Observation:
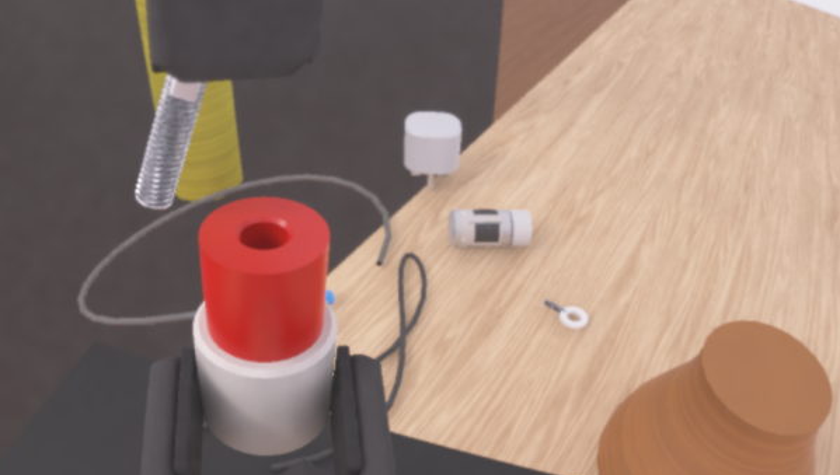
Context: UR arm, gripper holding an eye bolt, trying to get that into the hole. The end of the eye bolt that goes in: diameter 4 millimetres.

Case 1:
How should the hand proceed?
Swing the eye bolt's back end 18° left, pivoting on its tip. Shift the eye bolt 11 mm right and 6 mm towards the camera. Then push it straight in.

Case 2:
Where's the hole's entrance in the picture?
[264, 232]

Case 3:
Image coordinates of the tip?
[153, 199]

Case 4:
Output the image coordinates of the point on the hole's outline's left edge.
[239, 234]

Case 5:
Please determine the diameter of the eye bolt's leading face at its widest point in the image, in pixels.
38

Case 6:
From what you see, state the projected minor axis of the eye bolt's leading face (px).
20

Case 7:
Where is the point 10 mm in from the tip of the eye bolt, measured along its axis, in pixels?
[177, 113]

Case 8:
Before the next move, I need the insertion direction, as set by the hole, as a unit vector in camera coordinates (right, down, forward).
[-0.04, 0.76, 0.65]

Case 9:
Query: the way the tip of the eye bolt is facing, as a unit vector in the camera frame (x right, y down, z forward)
[-0.34, 0.76, 0.56]

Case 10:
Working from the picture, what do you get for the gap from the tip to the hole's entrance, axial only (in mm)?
1

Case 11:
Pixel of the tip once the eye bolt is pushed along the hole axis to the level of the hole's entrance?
[154, 205]

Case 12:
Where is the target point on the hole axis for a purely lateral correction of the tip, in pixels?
[264, 226]
